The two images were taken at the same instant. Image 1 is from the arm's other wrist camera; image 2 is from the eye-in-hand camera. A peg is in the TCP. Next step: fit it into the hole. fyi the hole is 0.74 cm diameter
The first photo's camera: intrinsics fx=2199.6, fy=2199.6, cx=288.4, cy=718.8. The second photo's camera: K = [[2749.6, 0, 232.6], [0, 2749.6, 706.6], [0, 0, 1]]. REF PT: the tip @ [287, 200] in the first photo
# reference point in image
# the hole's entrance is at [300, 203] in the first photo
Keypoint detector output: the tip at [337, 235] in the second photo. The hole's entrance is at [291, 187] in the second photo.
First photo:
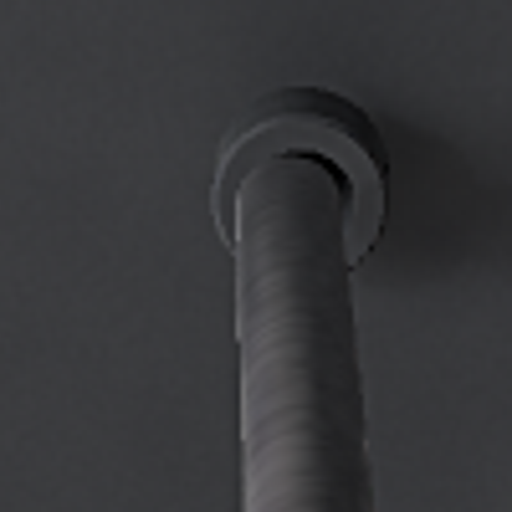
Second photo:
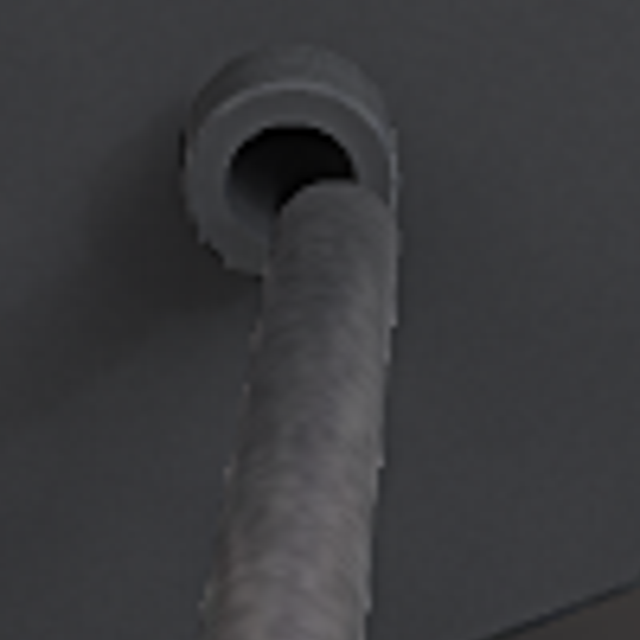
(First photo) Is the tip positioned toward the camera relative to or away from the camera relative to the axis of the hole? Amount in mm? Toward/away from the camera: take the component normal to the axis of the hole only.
toward, 2.3 mm
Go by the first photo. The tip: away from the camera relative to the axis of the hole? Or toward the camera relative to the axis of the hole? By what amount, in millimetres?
toward, 2.3 mm
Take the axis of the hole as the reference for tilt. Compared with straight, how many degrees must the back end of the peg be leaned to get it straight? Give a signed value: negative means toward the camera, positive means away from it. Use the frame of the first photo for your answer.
-5°
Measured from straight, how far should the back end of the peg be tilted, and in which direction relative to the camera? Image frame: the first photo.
5°, toward the camera
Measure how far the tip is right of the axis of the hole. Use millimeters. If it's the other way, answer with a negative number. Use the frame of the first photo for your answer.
-0.9
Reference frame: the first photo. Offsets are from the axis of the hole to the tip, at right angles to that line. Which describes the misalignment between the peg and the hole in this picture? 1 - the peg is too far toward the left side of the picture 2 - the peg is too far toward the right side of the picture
1
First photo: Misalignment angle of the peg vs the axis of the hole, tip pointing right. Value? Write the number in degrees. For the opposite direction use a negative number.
-2
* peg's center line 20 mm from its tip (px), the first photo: [298, 348]
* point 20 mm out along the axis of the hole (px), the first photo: [299, 321]
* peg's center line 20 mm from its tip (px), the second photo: [314, 397]
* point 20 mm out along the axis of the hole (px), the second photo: [300, 342]
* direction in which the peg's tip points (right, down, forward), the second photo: [0.09, -0.53, 0.84]
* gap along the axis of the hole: 5.6 mm
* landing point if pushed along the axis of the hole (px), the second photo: [333, 195]
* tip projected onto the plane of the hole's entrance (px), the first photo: [288, 170]
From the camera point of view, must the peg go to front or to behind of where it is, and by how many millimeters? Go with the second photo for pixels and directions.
To front, 0.7 mm
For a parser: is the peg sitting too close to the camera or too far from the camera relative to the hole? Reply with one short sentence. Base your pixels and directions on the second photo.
It is too far from the camera.
